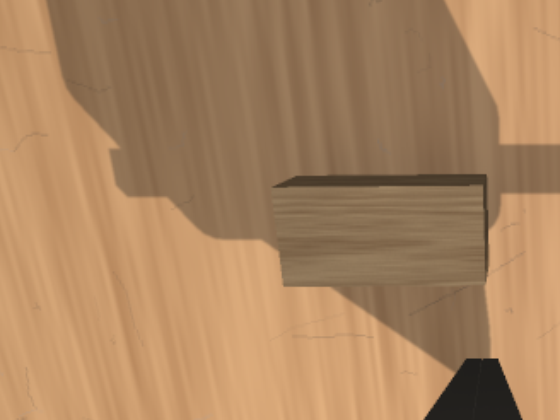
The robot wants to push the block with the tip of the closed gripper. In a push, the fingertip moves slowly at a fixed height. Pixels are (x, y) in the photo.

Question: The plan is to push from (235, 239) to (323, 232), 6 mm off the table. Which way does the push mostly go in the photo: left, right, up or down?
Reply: right

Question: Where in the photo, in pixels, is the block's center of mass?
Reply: (388, 228)

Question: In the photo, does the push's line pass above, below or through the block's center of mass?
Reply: Through it

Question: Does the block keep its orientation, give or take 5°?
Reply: Yes.
